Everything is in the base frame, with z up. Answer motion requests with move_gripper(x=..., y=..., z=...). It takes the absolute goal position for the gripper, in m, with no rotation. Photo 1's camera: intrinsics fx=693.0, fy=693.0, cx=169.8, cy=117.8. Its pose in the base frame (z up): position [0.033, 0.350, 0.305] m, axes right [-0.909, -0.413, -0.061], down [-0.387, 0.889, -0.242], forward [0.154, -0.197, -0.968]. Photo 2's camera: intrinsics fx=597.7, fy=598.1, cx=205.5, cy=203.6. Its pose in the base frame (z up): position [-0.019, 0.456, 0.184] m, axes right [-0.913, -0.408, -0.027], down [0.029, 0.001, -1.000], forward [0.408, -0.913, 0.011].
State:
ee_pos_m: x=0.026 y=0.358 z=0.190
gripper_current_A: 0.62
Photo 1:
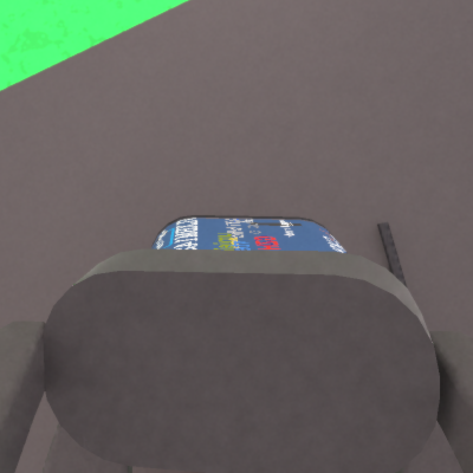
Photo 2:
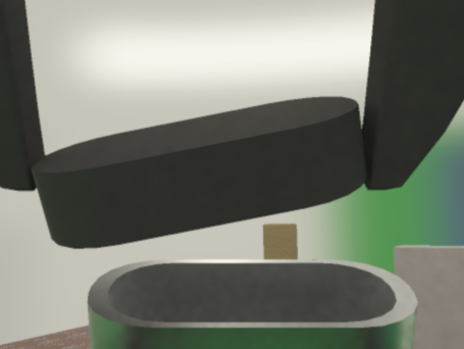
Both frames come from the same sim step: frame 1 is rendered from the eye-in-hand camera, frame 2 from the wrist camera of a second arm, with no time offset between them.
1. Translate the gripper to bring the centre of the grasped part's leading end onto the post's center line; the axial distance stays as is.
move_gripper(x=0.015, y=0.366, z=0.186)
